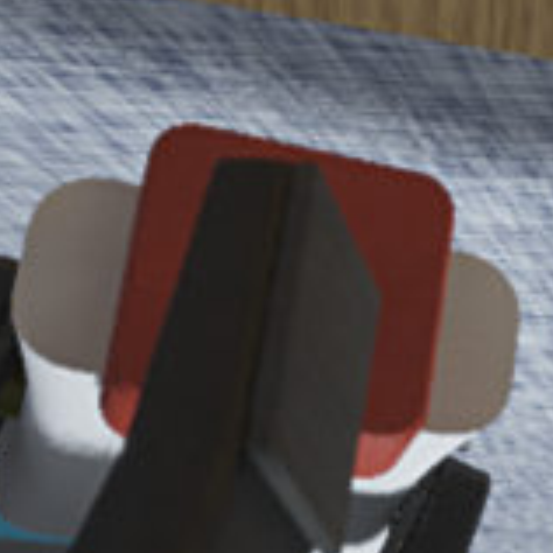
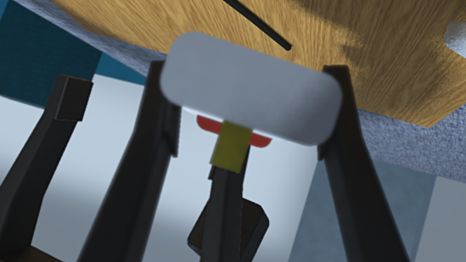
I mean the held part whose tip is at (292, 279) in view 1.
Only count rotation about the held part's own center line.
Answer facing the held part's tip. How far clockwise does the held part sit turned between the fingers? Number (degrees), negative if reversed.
-17

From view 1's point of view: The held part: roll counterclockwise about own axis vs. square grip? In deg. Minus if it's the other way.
17

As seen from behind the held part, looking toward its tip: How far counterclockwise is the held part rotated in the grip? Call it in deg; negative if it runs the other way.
-17

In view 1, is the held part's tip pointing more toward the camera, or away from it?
toward

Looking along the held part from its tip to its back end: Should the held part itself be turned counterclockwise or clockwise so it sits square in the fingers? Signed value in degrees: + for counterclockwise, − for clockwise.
-17
